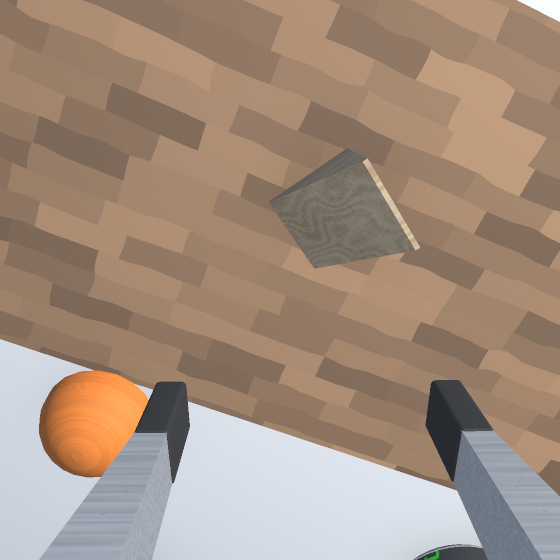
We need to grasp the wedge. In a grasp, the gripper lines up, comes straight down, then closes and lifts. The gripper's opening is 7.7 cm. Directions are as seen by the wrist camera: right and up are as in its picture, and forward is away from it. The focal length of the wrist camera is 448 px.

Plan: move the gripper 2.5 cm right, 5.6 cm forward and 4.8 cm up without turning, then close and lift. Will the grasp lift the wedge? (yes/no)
no

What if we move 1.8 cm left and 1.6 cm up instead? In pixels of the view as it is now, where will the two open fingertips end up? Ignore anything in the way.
(132, 357) and (371, 355)

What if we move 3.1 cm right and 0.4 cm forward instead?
(284, 401) and (516, 400)

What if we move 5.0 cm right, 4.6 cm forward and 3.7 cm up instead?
(329, 287) and (509, 286)

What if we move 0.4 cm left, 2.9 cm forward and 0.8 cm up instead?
(193, 363) and (392, 362)
